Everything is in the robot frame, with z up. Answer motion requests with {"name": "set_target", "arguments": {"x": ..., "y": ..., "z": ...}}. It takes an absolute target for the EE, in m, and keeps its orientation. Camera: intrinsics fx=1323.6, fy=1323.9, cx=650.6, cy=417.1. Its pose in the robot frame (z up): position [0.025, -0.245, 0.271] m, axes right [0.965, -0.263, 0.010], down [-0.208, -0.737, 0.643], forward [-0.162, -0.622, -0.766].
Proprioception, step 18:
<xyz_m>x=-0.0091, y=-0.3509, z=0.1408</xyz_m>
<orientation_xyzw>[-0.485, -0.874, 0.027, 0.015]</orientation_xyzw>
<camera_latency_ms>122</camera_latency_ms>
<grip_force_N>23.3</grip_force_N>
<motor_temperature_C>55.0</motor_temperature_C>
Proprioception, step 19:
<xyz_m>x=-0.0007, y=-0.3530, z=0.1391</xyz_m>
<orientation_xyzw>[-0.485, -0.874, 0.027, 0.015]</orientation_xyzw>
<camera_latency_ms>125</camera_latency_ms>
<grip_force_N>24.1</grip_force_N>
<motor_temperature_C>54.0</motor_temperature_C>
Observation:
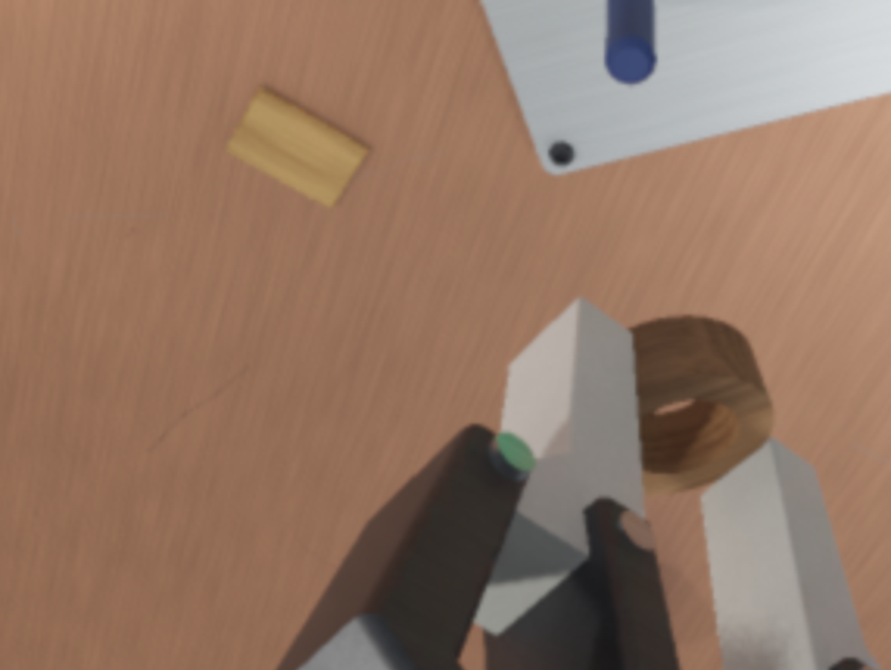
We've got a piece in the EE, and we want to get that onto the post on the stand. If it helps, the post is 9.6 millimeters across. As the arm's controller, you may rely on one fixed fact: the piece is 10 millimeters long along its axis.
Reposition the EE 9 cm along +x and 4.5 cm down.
{"name": "set_target", "arguments": {"x": 0.0893, "y": -0.3530, "z": 0.0941}}

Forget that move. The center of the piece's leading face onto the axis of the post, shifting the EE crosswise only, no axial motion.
{"name": "set_target", "arguments": {"x": -0.0043, "y": -0.3488, "z": 0.1391}}

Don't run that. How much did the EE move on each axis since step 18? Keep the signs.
x=0.0084, y=-0.0021, z=-0.0017
